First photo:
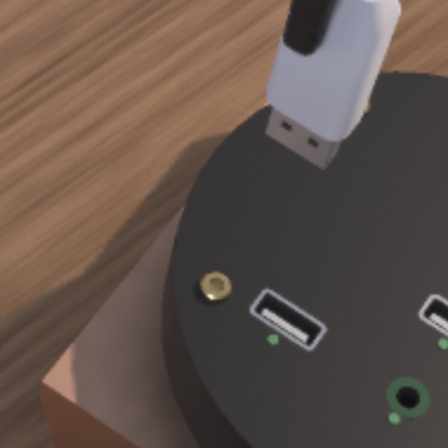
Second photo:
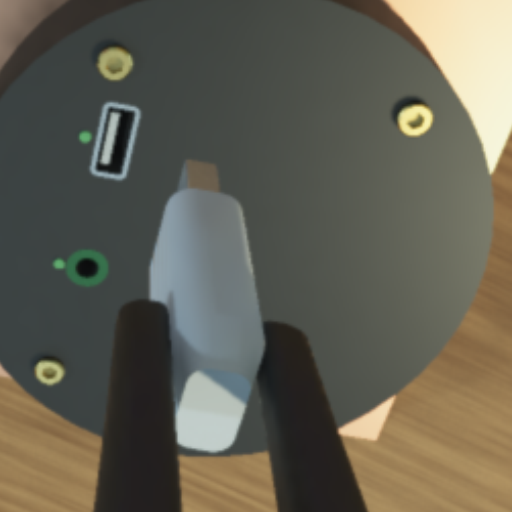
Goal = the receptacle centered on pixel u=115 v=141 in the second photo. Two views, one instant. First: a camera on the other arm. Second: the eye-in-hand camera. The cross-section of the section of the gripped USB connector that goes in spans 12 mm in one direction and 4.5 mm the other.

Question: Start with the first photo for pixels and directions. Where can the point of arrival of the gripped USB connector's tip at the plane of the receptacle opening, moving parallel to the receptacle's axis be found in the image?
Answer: (264, 253)

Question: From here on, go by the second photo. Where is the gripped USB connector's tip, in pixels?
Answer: (191, 199)

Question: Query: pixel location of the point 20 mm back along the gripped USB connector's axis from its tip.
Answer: (198, 273)

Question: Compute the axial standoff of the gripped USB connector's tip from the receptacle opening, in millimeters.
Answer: 39.0

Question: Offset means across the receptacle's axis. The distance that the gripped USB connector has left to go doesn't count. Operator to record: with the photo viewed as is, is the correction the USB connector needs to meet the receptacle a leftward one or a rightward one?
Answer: Leftward

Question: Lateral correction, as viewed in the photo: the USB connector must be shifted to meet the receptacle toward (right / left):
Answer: Left

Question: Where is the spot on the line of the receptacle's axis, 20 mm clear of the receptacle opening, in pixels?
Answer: (114, 194)

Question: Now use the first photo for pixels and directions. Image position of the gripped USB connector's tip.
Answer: (300, 143)

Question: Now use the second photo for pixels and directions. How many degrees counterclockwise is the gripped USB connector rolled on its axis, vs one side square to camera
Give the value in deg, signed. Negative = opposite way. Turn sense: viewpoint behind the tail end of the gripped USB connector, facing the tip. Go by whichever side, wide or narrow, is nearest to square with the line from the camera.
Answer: -18.4

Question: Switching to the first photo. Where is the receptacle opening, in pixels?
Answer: (288, 319)

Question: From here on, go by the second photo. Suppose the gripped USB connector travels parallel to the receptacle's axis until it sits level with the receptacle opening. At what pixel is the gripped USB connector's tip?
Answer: (179, 92)

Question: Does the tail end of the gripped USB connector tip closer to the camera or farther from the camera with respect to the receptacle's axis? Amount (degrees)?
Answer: 0.1° closer

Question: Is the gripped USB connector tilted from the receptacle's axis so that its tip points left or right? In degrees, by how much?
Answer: 0.3° right

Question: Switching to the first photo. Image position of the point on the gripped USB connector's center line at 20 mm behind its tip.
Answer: (322, 77)

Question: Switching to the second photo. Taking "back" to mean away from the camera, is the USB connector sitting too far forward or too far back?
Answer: too far forward

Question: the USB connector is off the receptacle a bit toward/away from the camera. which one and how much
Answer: toward, 8.3 mm

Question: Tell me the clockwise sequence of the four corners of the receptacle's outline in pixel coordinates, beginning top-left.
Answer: (108, 106), (136, 111), (121, 175), (94, 170)

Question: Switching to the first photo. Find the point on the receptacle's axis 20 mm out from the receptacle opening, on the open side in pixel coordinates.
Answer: (307, 267)

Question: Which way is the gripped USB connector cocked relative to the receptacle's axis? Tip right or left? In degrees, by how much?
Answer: 0.1° right
